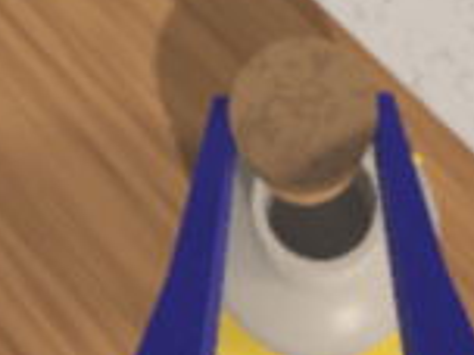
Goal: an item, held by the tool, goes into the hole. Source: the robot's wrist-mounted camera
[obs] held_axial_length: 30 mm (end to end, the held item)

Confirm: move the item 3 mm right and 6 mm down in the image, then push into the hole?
Yes. It's already straight, so go ahead.
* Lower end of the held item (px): (305, 146)
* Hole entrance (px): (320, 201)
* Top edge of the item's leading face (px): (305, 90)
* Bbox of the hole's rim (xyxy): [263, 143, 376, 261]
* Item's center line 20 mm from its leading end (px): (304, 122)
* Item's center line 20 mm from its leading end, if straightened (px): (304, 122)
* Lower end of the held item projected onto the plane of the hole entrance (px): (306, 172)
